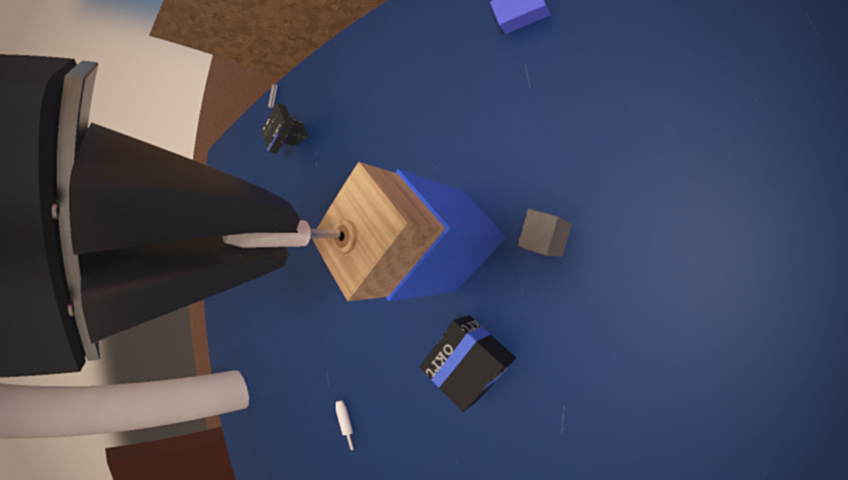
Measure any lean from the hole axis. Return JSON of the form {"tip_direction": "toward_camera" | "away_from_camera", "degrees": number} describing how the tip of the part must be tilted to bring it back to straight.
{"tip_direction": "away_from_camera", "degrees": 2}
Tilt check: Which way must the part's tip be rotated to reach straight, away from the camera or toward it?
The tip must be rotated 2° away from the camera.
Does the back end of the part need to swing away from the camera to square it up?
No
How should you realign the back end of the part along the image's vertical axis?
Tilt it up
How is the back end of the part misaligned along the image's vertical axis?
Tilted down
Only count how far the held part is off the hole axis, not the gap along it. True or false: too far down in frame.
False
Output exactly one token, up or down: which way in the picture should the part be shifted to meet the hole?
down
